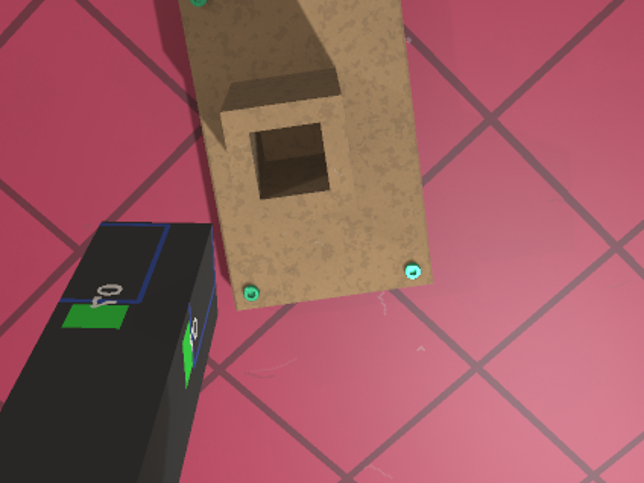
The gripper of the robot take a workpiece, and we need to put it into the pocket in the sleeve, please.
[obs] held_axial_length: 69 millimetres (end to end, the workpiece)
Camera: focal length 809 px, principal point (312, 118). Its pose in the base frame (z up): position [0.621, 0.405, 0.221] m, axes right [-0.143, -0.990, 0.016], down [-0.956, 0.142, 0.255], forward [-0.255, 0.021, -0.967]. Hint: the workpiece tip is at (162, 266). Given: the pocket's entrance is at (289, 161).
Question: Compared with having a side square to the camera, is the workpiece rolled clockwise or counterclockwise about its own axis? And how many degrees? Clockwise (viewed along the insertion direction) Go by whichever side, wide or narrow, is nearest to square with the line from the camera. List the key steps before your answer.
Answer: Across its tip, its midline runs from (113, 265) to (211, 267)
Square to the camera, that would run from (114, 250) to (209, 282)
So it's rolled about 21° counterclockwise
Answer: counterclockwise, 21 degrees
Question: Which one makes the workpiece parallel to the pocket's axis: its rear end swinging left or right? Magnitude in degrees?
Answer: right, 1 degree
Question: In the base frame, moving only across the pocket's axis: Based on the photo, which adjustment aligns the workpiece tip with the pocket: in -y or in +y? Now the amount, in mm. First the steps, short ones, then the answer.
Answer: Move right ≈ 17.9 mm, along [-0.34, -0.94, 0.00]
Move away from the camera ≈ 7.6 mm, along [-0.94, 0.34, 0.00]
y: 17.9 × -0.94 + 7.6 × 0.34 = -14.2 mm
Answer: -y, 14.2 mm
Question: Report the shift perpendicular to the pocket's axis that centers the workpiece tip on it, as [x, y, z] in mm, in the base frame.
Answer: [-13.2, -14.3, 0.0]
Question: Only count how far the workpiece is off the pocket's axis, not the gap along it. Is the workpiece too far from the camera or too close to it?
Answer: Too close to the camera, by 7.6 mm.
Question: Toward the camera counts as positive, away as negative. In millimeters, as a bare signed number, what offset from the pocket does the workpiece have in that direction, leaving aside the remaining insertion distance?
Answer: 7.6
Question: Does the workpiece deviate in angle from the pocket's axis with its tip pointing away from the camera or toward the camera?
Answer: toward
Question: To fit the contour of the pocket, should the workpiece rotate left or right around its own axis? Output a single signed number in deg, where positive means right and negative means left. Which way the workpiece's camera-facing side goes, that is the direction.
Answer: -8
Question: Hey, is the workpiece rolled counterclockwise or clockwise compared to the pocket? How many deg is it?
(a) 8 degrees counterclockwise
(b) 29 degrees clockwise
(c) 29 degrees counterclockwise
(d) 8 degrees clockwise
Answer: d
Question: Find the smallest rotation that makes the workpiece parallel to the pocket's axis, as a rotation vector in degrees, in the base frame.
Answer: [4, 8, 0]
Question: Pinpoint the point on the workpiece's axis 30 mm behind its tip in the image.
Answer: (99, 438)
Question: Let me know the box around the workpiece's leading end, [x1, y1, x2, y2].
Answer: [108, 222, 213, 308]
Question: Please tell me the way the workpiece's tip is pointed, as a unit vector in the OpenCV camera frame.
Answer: [0.04, -0.40, 0.92]
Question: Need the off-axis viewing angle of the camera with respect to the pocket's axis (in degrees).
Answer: 18 degrees
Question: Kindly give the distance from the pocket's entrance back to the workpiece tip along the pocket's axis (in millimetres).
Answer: 79.5 mm
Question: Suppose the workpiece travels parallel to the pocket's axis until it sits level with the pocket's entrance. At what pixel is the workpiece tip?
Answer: (219, 116)
